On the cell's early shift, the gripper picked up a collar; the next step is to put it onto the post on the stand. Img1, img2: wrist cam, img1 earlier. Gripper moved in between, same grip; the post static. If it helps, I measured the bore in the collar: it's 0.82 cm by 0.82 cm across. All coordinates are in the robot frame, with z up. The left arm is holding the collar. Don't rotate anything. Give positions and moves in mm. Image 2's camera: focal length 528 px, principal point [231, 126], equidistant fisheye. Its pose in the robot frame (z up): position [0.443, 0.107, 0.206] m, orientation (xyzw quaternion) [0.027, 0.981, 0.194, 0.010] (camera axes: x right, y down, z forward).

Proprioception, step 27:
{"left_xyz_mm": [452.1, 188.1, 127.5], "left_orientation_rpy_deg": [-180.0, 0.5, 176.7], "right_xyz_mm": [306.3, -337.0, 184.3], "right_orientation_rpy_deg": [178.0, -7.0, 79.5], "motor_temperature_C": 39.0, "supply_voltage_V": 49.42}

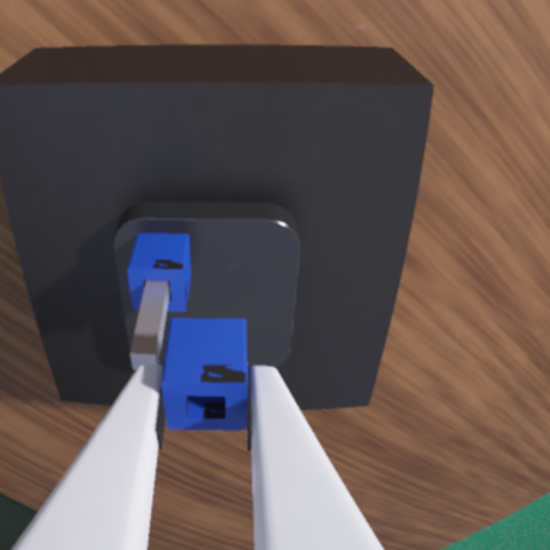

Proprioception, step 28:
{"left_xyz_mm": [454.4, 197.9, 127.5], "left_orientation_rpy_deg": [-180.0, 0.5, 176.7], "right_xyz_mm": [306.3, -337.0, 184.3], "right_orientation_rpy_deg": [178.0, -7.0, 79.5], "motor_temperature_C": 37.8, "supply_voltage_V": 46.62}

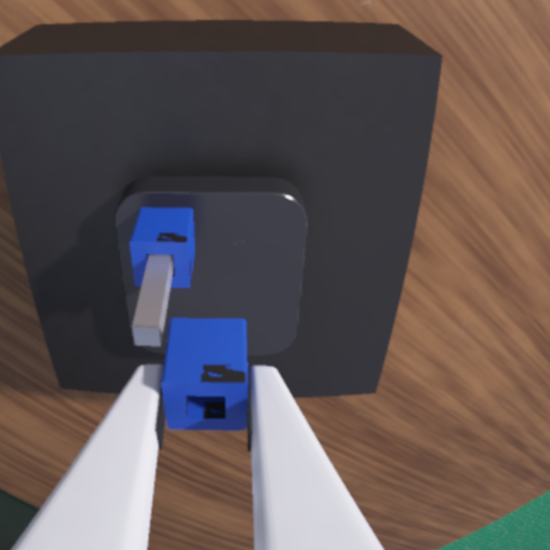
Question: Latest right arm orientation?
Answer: [178.0, -7.0, 79.5]
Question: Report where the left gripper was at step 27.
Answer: [452.1, 188.1, 127.5]
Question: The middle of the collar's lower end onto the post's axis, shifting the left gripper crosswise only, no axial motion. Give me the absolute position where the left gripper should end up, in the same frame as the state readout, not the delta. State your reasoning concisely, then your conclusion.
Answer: Now at [454.4, 197.9, 127.5]
Move by [16.2, 3.6, 0.0]
x: 454.4 + 16.2 = 470.6
y: 197.9 + 3.6 = 201.5
z: 127.5 + 0.0 = 127.5
Final answer: [470.6, 201.5, 127.5]
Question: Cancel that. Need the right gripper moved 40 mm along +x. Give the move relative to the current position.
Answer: [40.0, 0.0, 0.0]
